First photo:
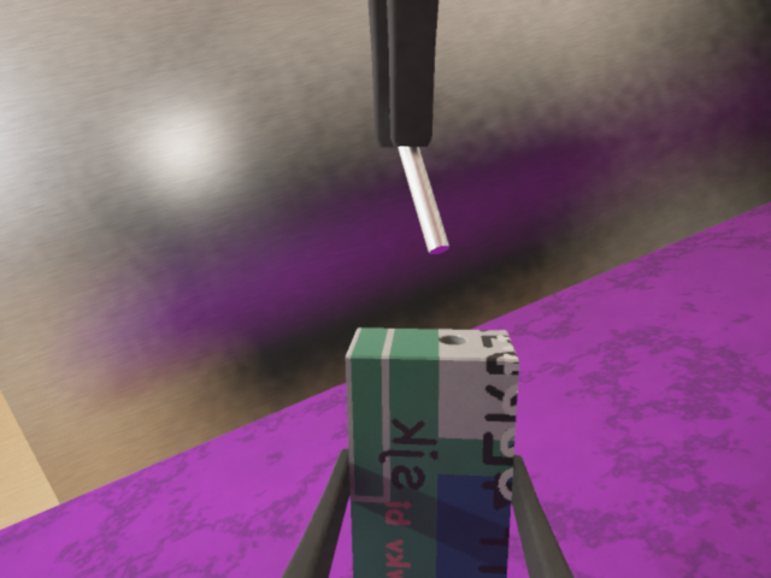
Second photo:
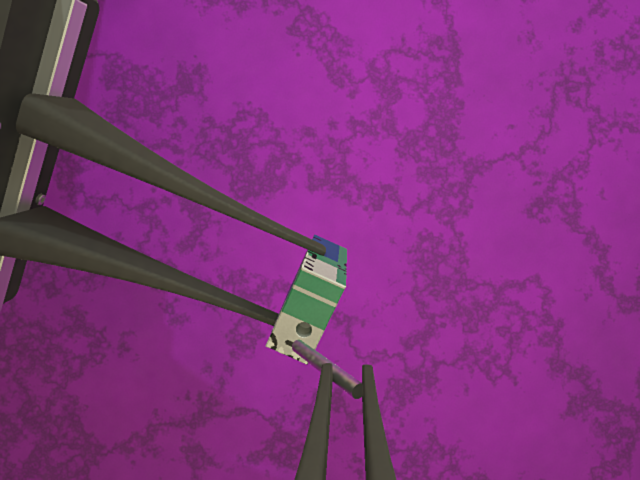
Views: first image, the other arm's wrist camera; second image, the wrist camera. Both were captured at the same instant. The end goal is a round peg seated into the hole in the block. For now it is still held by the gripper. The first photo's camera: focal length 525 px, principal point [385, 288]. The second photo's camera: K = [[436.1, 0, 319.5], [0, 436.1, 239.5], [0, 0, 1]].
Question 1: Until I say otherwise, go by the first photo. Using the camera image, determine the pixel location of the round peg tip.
[439, 249]
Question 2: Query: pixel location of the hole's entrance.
[453, 339]
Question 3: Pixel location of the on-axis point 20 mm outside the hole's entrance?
[455, 245]
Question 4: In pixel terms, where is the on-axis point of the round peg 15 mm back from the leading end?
[419, 184]
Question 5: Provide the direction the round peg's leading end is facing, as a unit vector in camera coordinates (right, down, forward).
[0.24, 0.93, -0.29]
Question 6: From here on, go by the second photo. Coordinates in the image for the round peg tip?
[297, 345]
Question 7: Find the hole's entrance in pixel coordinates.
[303, 329]
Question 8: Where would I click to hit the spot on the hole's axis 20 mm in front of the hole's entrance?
[297, 356]
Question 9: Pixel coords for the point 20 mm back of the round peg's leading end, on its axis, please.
[332, 371]
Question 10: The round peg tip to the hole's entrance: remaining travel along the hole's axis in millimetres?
19.3 mm
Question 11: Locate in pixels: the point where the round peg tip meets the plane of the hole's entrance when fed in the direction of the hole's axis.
[304, 321]
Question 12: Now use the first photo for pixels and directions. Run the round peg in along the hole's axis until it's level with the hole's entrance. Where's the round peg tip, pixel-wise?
[437, 341]
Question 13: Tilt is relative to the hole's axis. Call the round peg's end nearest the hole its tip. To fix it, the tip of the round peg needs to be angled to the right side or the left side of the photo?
It needs to be angled to the left side.
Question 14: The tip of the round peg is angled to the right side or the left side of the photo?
It is angled to the right side.
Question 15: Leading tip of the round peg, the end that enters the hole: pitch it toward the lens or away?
Away
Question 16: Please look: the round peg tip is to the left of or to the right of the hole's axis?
Left
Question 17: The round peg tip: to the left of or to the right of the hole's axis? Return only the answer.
Left
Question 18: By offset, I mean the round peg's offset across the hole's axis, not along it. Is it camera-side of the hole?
Yes.
